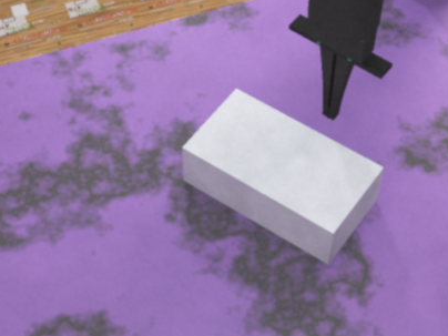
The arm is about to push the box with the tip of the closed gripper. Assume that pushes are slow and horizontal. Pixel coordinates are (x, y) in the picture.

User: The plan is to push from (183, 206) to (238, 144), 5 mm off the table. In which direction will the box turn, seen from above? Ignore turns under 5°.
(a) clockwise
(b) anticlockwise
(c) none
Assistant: a
